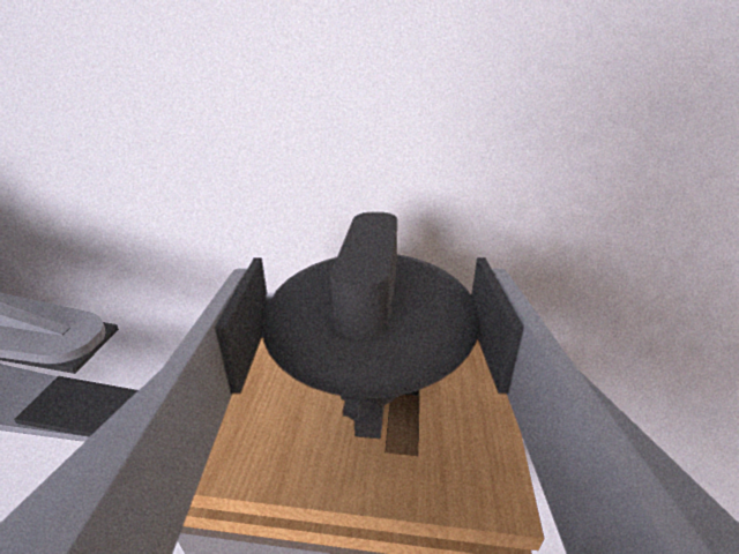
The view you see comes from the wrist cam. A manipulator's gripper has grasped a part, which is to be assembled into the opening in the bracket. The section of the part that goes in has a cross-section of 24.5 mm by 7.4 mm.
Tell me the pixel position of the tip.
(372, 405)
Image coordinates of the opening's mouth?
(403, 415)
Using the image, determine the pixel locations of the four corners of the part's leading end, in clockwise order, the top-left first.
(366, 377), (387, 379), (380, 439), (355, 436)
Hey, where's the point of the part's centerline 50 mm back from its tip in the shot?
(369, 262)
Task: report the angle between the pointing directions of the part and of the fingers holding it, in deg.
89 degrees
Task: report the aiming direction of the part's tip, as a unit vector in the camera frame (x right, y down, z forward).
[0.02, 0.86, 0.51]
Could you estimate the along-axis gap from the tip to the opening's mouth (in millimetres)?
2.3 mm
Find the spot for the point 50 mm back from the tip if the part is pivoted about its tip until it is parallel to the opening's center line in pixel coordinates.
(372, 267)
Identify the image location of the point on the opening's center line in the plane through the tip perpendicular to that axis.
(404, 410)
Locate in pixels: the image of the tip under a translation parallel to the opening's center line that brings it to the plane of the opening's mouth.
(372, 410)
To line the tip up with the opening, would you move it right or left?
Right
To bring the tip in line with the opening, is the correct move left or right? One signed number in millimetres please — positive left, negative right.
-9.6
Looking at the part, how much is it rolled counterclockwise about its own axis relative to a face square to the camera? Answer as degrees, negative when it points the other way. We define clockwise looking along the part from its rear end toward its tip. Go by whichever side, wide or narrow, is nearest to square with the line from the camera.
-8
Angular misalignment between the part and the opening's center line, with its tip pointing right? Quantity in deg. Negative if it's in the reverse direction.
1
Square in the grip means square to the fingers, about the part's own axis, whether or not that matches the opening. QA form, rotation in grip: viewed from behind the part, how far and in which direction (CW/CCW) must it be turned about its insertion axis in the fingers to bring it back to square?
7° CCW
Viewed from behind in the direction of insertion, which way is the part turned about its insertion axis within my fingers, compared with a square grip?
Clockwise
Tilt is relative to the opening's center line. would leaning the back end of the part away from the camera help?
no
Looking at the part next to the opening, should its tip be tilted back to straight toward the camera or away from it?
Its tip should be tilted back away from the camera.
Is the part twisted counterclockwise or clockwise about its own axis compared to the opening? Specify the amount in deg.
0 degrees
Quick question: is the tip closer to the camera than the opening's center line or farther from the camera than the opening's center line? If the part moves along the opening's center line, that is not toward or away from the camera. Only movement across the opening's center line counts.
Farther
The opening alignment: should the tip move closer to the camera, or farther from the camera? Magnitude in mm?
Closer, 1.1 mm
